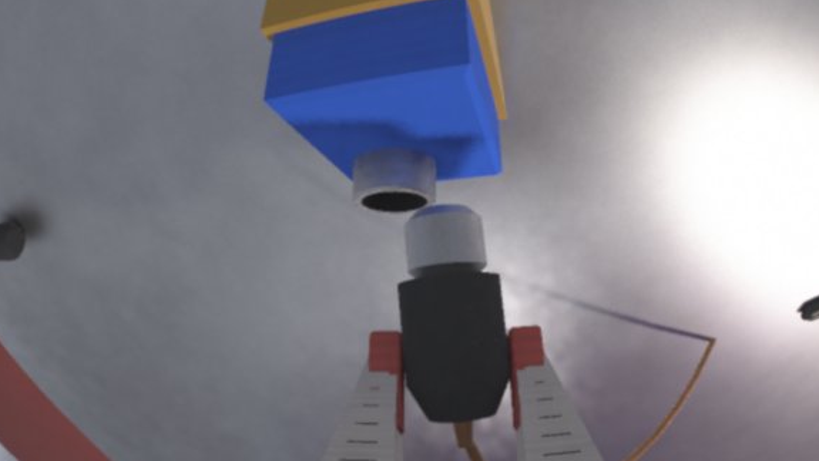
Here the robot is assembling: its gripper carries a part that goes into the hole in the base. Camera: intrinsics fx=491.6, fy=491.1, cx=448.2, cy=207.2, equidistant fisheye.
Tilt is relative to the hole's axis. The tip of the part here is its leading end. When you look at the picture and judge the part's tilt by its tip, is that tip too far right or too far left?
The tip is too far left.

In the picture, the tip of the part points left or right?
left

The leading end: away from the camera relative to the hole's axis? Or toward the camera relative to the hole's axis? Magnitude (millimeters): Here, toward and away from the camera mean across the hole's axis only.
toward, 16.4 mm

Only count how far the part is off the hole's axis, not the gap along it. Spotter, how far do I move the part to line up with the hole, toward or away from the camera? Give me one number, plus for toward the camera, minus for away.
-16.4 mm

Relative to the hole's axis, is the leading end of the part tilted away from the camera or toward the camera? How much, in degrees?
toward, 2 degrees

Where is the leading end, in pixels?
(441, 211)

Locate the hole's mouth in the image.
(394, 202)

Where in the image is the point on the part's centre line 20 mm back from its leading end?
(451, 311)

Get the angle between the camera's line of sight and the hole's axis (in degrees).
71 degrees

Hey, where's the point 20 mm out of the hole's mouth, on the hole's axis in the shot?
(394, 286)

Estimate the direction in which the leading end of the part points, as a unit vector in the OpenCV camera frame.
[-0.10, -0.96, 0.27]

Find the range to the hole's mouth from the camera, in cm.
11.7 cm

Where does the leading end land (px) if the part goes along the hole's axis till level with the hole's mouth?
(440, 176)
